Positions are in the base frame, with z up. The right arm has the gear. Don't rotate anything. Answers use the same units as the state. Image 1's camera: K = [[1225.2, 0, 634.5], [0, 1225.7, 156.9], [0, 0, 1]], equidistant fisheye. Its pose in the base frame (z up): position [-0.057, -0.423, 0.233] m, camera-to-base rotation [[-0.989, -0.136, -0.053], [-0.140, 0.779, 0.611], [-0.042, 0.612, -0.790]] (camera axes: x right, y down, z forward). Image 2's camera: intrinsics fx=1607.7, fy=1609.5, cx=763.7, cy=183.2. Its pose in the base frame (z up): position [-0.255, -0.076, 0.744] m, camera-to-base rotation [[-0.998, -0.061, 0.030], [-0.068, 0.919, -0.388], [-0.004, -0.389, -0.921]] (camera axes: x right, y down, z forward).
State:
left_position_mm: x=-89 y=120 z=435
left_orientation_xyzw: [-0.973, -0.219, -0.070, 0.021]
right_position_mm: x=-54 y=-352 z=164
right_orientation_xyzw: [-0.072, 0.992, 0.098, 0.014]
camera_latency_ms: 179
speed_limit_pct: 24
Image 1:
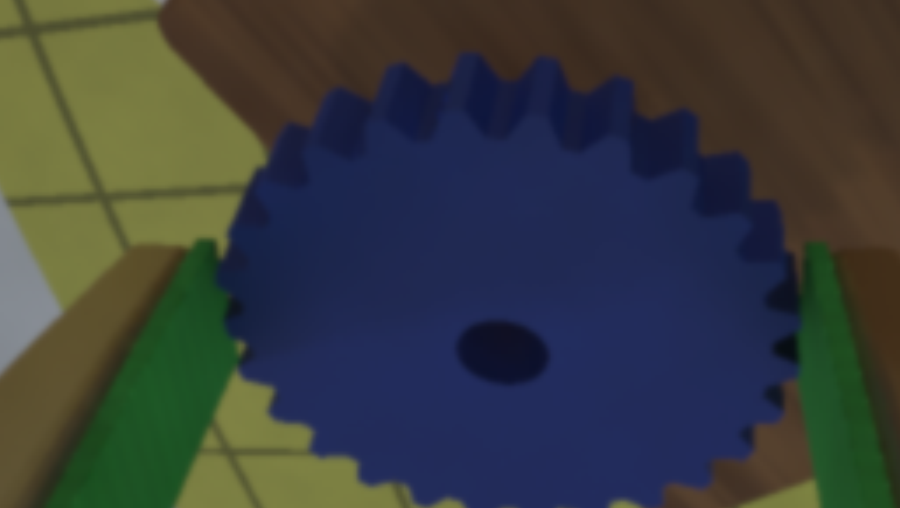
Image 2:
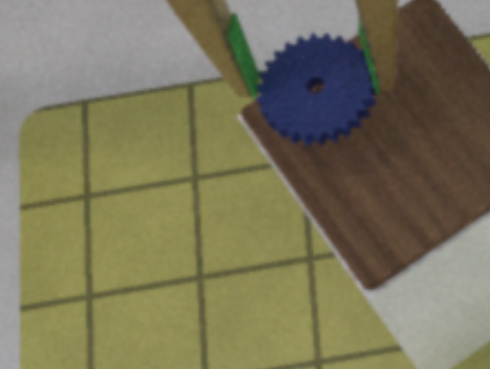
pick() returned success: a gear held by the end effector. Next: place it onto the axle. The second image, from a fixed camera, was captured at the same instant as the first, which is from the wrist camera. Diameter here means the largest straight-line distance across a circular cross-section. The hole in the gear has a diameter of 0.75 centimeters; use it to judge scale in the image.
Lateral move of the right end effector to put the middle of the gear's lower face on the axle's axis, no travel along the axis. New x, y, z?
x=-54 y=-352 z=164
